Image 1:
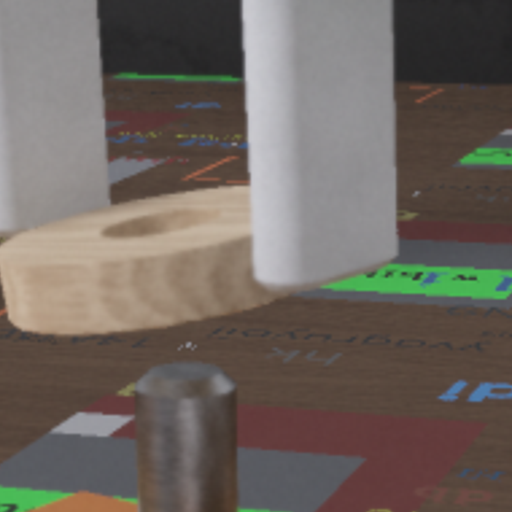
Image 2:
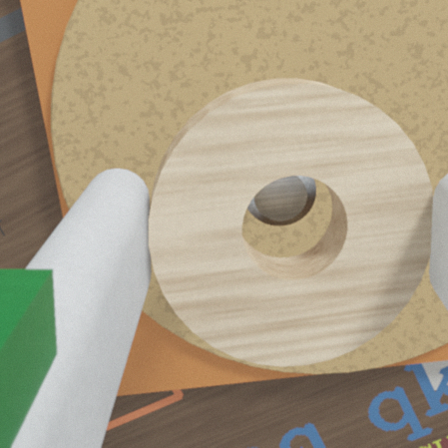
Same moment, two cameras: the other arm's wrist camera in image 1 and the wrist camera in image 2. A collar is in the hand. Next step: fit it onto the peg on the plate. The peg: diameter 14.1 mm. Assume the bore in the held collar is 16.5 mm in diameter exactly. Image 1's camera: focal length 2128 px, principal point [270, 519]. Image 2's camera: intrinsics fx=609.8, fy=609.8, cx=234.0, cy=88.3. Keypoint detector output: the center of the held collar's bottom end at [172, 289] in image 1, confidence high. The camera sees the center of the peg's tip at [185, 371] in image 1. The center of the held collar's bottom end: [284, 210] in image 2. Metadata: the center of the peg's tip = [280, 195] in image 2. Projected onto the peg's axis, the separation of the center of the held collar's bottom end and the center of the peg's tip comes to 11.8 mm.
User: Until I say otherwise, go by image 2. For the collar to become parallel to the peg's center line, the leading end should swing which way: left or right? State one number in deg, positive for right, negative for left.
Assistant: 7

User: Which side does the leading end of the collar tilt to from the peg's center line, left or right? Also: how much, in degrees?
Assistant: 7° left

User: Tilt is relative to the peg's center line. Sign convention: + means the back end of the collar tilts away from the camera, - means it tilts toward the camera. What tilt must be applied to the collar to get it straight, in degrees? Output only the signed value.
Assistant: +5

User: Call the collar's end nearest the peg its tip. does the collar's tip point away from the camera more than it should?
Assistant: yes

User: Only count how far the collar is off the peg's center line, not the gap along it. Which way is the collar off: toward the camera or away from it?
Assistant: Toward the camera, 2 mm.

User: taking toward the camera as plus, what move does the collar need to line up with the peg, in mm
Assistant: -2 mm
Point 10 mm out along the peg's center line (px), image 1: [183, 299]
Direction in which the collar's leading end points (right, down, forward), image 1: [0.16, 0.94, 0.31]
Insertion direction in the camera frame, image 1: [0.01, 0.95, 0.31]
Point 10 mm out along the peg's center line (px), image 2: [284, 218]
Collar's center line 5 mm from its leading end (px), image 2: [290, 219]
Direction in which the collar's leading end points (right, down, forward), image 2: [-0.11, -0.10, 0.99]
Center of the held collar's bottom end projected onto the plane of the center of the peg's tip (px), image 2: [279, 184]
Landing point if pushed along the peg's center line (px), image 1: [174, 374]

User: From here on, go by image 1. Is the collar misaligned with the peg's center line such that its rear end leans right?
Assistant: No

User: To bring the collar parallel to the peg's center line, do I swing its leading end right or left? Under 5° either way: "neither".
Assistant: Left
